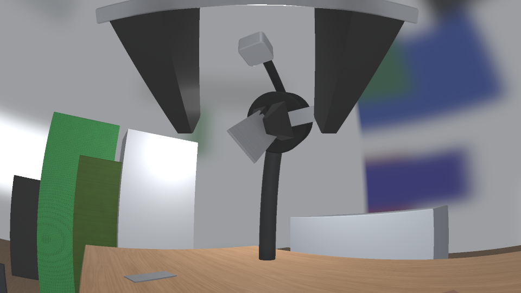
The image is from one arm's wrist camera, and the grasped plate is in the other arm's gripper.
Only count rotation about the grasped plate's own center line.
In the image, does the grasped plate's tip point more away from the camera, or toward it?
Toward
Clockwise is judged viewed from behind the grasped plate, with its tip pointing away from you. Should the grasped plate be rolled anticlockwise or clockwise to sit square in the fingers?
Anticlockwise
